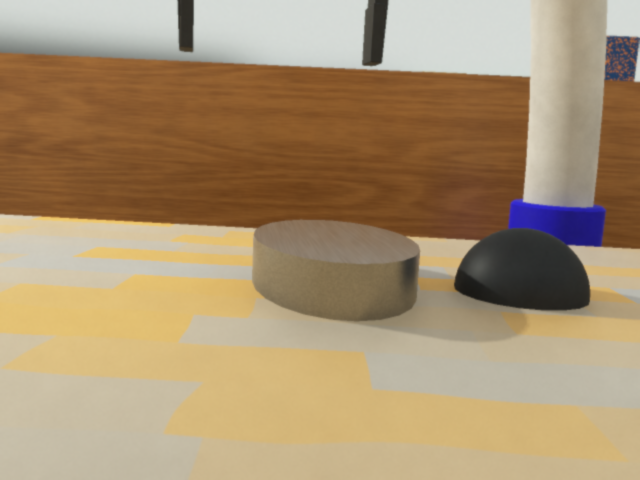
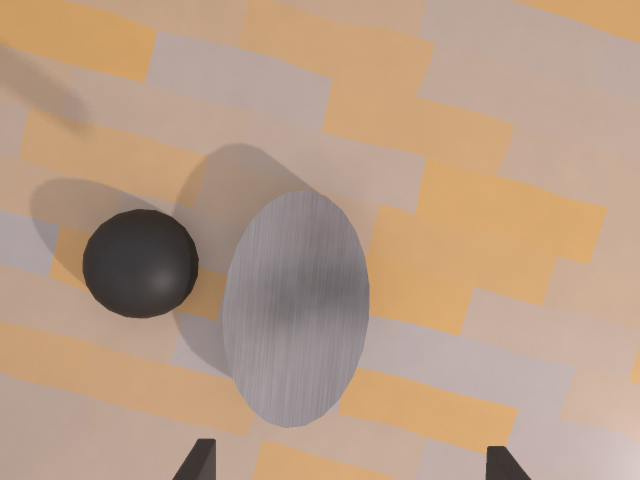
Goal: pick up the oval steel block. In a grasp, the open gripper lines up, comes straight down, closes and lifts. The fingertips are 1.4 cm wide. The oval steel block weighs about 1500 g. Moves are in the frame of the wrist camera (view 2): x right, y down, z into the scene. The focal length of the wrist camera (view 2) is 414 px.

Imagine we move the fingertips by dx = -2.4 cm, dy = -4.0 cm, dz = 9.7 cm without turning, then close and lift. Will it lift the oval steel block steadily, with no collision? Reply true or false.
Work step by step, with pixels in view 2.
Open fingertips: (216, 300) and (373, 304)
Their height above the table: 1.2 cm
Way in: clear.
The fingers overlap it by 1.2 cm from their tips.
Width at the pads: 7.8 cm
Once gripped, the pads press on it head-on.
Weight: about 1500 g
Center of mass: (297, 306), 0.3 cm horizontally from the middle of where it's gripped
The pads can hold that.
Answer: true

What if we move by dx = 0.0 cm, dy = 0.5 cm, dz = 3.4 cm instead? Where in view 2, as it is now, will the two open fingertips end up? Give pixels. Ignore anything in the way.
(237, 429) and (452, 434)

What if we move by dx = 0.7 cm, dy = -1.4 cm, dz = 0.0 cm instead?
(238, 419) and (507, 425)

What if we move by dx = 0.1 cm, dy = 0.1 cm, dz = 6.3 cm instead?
(250, 396) and (434, 400)

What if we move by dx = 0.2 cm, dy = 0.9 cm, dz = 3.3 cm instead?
(242, 442) and (458, 447)

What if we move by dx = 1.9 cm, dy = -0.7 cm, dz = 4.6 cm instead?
(285, 391) and (487, 396)

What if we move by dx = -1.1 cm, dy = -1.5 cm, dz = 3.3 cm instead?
(210, 381) and (426, 386)

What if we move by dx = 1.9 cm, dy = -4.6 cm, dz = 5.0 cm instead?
(286, 301) and (484, 305)
